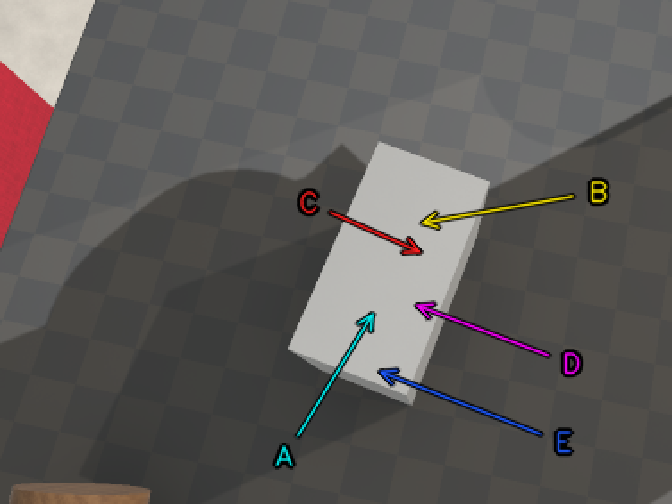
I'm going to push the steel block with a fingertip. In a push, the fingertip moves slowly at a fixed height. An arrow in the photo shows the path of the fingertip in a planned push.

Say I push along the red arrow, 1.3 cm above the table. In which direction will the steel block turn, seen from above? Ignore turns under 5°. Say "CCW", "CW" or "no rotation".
CW
